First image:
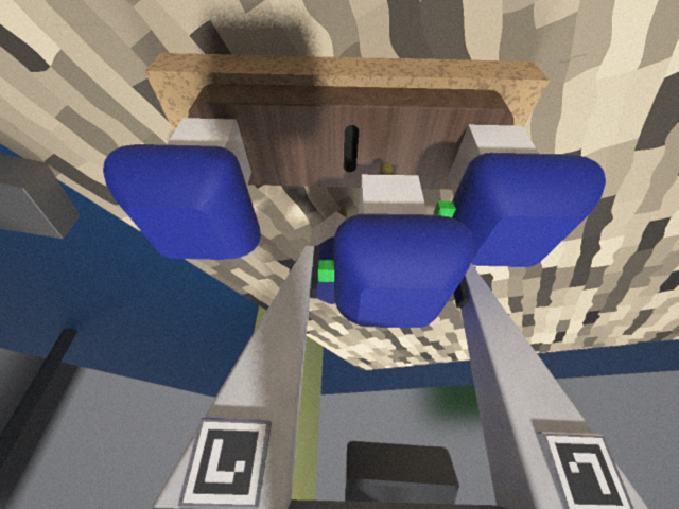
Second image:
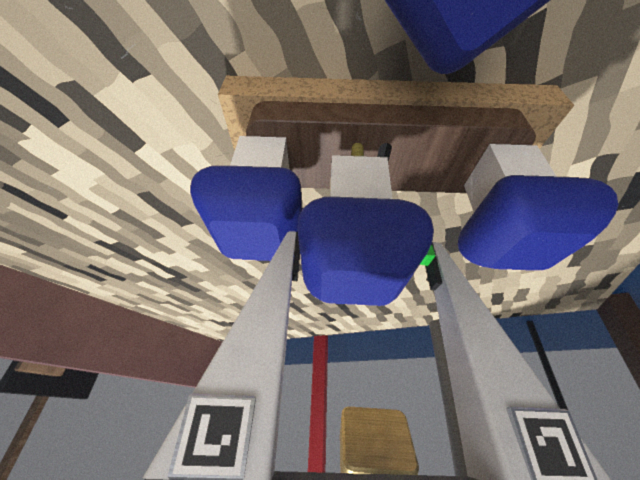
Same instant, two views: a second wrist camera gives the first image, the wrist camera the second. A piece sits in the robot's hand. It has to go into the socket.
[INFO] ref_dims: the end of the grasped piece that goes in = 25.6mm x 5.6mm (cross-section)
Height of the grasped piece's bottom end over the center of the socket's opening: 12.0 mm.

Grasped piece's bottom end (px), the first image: (383, 182)
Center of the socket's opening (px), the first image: (350, 150)
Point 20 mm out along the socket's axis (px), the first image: (350, 176)
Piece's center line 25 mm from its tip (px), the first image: (387, 219)
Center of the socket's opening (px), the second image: (381, 163)
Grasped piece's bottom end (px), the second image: (355, 162)
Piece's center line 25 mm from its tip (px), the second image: (356, 199)
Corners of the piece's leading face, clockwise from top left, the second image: (352, 143), (363, 143), (357, 179), (347, 179)
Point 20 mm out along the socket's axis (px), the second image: (385, 188)
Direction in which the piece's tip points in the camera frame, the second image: [0.05, -0.84, 0.54]
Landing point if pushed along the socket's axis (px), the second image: (354, 147)
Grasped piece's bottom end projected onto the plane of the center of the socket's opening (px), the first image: (381, 167)
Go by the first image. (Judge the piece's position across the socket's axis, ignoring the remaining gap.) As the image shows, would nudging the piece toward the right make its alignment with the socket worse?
Yes
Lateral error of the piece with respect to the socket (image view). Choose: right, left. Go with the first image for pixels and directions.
Right
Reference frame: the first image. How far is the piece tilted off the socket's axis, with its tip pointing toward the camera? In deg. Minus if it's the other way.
-1
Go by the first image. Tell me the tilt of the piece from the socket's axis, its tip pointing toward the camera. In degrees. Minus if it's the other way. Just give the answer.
-1
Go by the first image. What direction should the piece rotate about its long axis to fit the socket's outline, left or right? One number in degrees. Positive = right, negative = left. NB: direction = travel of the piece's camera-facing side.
0
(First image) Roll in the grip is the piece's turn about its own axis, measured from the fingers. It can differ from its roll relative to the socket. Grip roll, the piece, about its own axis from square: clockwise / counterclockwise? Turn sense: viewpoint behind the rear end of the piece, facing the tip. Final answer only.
Counterclockwise
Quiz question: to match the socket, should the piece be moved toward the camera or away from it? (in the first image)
Toward it
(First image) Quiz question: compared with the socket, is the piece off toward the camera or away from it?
Away from it
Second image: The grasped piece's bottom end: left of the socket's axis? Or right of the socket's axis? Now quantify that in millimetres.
Left, 14.0 mm
